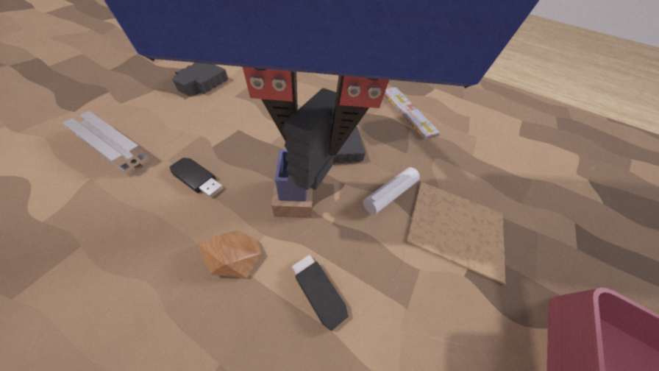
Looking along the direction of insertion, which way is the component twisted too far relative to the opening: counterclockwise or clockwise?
clockwise
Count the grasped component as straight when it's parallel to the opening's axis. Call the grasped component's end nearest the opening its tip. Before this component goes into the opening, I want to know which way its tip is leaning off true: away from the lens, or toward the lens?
Toward the lens
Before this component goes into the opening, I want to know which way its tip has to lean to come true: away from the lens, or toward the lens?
Away from the lens
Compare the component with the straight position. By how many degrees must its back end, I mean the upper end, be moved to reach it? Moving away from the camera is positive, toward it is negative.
-4°
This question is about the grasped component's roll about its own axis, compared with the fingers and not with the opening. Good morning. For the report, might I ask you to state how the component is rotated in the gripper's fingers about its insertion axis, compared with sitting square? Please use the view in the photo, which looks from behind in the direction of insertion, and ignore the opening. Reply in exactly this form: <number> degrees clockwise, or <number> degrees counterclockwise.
27 degrees clockwise
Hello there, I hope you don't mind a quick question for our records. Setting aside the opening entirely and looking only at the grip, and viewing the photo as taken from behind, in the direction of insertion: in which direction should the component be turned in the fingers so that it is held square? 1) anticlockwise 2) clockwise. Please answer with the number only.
1
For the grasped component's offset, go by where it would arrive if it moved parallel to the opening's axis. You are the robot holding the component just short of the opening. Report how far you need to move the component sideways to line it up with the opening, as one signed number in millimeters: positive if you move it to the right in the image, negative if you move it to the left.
-13.6 mm
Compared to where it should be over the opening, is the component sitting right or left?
right
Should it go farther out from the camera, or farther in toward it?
Farther out from the camera, 11.8 mm.
